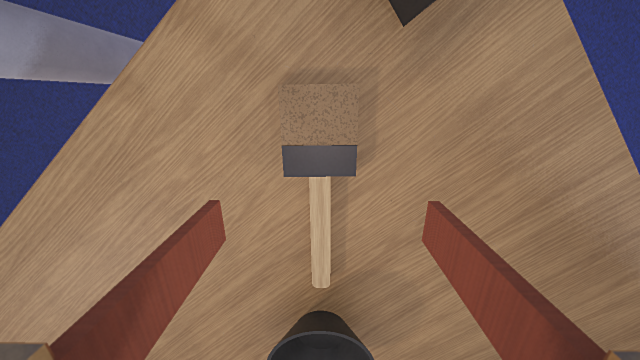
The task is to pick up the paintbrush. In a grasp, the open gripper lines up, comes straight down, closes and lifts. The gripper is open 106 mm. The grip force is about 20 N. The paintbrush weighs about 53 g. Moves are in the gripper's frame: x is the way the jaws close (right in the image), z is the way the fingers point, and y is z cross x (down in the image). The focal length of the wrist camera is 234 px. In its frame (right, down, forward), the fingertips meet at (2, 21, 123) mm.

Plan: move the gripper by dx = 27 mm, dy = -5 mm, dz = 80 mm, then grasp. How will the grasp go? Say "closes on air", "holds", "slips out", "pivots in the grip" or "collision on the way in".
collision on the way in
